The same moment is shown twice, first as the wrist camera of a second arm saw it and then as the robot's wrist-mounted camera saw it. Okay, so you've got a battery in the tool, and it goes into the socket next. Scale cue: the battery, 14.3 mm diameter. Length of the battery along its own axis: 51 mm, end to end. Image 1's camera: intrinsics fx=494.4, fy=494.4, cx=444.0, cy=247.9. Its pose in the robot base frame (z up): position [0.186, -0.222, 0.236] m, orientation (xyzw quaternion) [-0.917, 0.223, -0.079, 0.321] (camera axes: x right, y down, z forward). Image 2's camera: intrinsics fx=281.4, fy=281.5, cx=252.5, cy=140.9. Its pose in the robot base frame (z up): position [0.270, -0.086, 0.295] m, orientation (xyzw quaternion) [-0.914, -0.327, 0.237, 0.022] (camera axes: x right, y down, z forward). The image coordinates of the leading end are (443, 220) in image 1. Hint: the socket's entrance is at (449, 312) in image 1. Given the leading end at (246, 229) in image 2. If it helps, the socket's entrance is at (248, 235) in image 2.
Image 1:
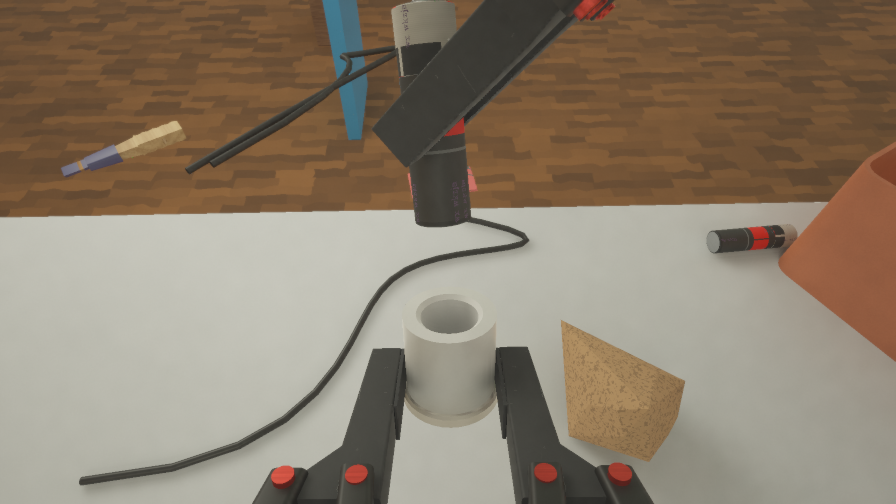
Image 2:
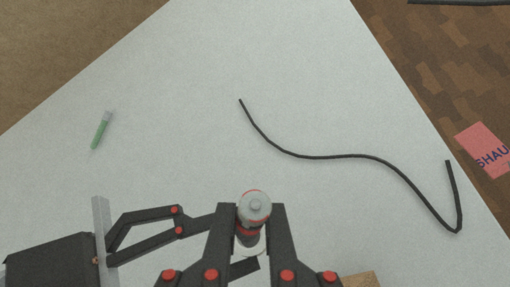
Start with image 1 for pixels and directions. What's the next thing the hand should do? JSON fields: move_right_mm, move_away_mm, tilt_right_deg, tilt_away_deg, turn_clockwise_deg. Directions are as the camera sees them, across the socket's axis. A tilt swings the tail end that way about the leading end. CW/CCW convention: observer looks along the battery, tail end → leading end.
{"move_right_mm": 1.1, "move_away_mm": -1.8, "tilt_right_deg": 4, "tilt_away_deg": -11, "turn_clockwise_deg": 0}

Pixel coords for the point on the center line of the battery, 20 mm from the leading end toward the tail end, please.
(435, 141)

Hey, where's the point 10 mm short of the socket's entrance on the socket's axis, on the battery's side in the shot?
(448, 282)

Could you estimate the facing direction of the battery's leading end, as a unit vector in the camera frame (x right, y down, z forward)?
[0.09, 0.95, 0.30]

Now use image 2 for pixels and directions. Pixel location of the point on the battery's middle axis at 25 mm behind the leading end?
(250, 219)

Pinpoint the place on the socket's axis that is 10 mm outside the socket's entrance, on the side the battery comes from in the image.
(246, 234)

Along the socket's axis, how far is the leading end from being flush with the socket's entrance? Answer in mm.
27.4 mm

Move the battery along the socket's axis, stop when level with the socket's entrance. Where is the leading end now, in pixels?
(250, 232)

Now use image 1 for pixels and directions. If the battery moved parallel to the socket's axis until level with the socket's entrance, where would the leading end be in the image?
(445, 308)

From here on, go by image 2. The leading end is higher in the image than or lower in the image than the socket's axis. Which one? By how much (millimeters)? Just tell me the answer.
higher, 1.6 mm

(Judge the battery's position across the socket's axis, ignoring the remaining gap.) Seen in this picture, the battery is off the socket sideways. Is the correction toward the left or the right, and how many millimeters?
Toward the left, 1.4 mm
